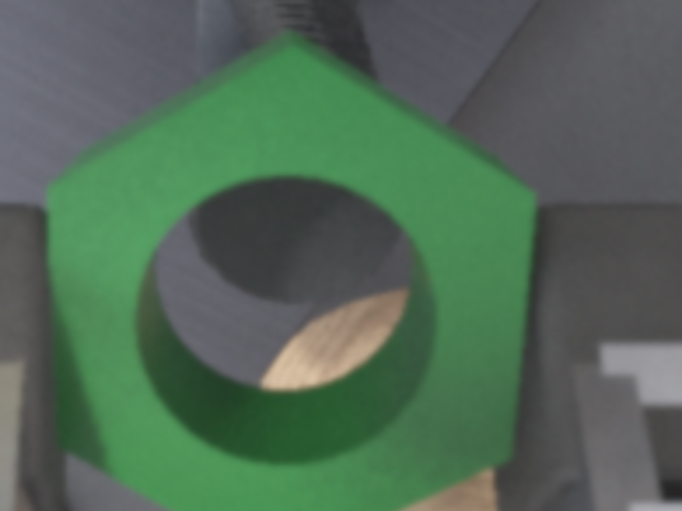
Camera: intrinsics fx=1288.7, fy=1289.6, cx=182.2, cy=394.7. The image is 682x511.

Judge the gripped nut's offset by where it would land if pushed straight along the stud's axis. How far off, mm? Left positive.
1.3 mm
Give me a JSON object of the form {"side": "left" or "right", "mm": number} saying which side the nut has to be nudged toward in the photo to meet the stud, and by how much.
{"side": "right", "mm": 1.3}
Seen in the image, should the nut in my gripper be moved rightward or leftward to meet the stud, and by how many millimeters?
Rightward, 1.3 mm
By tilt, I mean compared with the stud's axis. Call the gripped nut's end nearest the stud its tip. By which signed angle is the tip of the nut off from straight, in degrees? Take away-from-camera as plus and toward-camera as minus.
+16.4°
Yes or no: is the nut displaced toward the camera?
Yes
